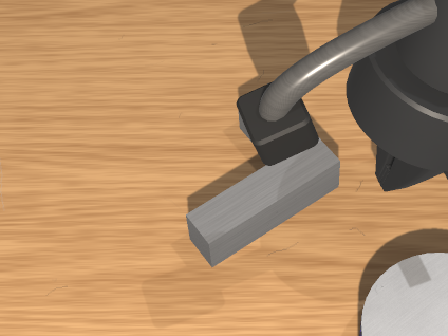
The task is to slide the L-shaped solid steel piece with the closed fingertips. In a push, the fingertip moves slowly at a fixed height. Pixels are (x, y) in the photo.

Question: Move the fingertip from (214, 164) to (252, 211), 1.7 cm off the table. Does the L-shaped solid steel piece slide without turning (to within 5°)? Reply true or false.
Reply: false
